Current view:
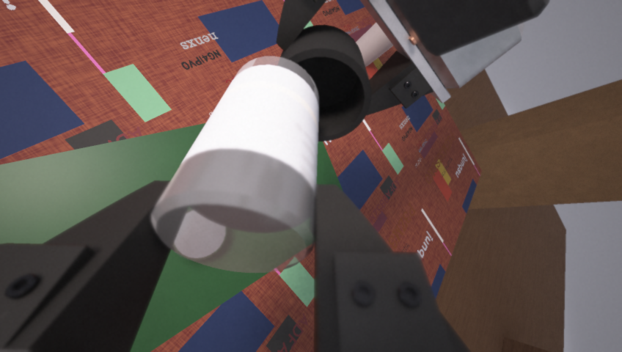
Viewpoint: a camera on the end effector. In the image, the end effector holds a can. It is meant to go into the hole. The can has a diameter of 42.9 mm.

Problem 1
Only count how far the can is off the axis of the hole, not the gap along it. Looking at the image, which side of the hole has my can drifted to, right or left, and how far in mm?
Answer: Left, 22.2 mm
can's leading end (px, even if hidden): (276, 99)
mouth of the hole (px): (320, 102)
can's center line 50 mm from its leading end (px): (256, 170)
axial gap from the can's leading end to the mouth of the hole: 0.0030 m
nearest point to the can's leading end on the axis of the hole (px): (320, 105)
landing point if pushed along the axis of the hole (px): (277, 96)
